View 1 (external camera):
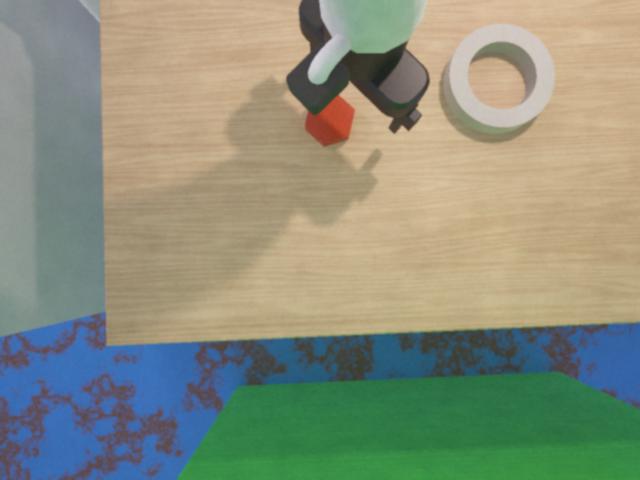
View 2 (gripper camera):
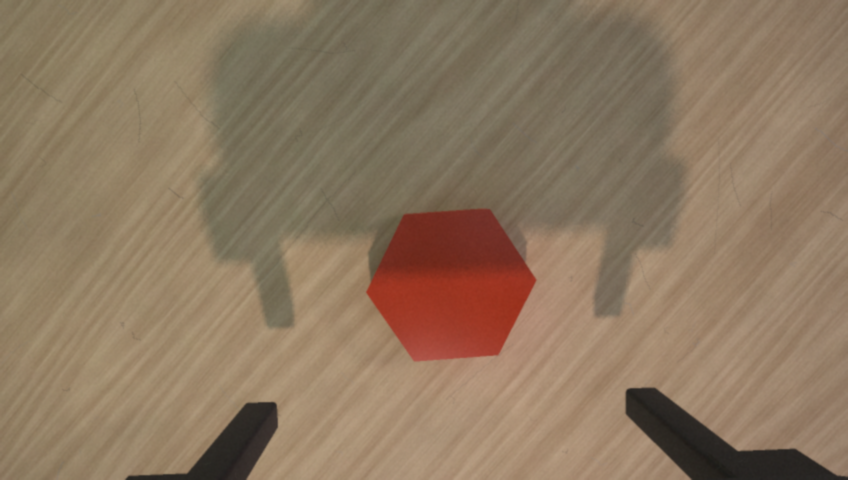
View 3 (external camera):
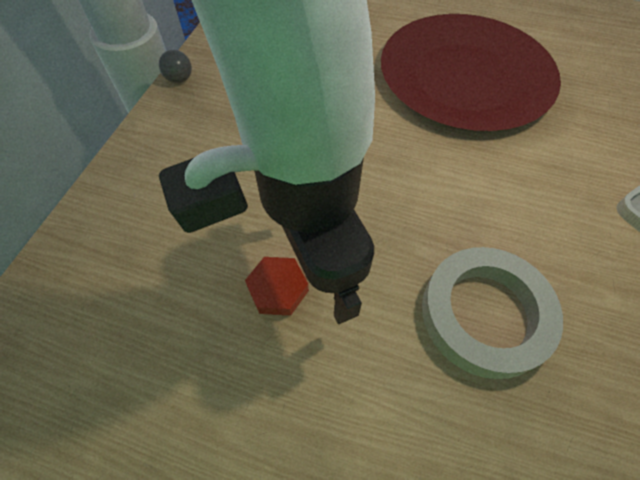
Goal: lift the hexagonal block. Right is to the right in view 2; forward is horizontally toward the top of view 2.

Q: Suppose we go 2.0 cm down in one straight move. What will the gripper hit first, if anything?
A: Nothing
